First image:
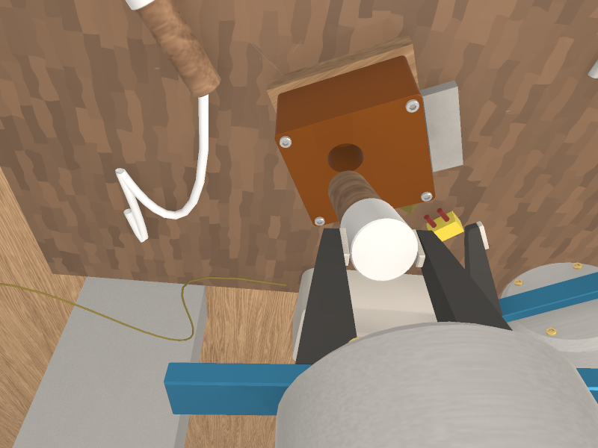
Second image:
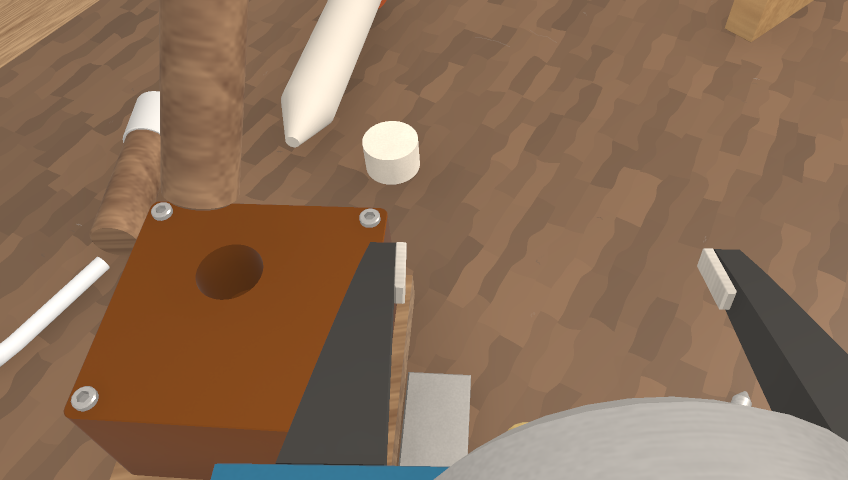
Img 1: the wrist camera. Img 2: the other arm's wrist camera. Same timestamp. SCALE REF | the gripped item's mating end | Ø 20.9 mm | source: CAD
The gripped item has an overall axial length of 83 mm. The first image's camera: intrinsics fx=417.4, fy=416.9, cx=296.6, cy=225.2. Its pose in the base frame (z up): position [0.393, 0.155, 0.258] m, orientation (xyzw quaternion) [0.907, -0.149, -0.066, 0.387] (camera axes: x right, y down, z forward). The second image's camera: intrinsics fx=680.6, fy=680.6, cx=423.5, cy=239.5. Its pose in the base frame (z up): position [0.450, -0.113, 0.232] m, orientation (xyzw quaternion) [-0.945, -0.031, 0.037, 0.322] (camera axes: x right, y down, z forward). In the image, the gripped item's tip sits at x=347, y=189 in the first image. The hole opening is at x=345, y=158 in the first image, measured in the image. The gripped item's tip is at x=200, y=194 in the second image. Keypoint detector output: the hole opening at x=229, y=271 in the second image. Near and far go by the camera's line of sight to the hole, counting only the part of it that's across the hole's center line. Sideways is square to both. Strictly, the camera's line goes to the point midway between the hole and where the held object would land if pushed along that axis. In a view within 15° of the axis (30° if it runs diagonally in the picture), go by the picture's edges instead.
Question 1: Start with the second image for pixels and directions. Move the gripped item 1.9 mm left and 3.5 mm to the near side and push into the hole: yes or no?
No. Swing the gripped item's back end 22 deg left and 15 deg to the near side, pivoting on its tip. Then make that move, and guide it straight in.

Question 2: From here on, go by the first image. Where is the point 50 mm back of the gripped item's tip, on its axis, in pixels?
x=365, y=220

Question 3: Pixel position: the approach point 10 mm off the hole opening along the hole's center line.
x=346, y=169

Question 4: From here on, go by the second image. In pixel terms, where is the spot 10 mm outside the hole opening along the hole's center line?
x=220, y=252

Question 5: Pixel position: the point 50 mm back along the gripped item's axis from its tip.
x=204, y=13

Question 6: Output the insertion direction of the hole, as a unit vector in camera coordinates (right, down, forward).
[0.05, 0.61, 0.79]

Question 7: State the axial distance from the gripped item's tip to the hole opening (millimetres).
31.7 mm

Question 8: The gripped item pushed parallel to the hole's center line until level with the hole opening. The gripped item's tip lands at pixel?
x=231, y=261

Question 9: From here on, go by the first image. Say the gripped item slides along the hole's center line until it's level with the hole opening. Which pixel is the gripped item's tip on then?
x=343, y=153

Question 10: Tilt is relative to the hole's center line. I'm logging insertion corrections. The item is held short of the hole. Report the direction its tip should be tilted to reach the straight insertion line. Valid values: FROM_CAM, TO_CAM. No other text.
TO_CAM

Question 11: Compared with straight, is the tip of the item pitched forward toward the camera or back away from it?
The tip is pitched back away from the camera.
